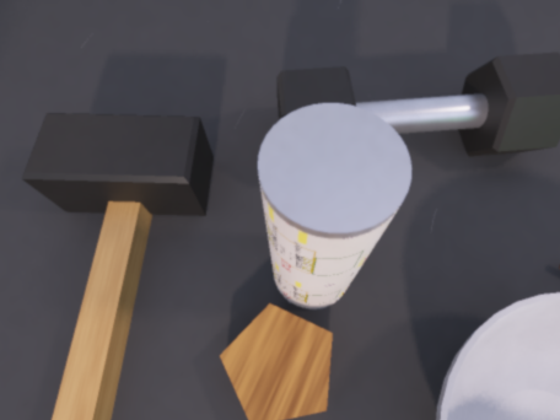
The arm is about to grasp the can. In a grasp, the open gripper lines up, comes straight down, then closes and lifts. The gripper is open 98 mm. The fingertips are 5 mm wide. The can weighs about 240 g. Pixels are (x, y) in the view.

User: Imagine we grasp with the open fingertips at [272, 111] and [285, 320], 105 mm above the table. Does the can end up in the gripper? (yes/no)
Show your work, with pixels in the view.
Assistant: Way in: clear.
The fingers overlap it by 29 mm from their tips.
They meet a corner or a slope.
That's too steep for friction to hold.
Answer: no
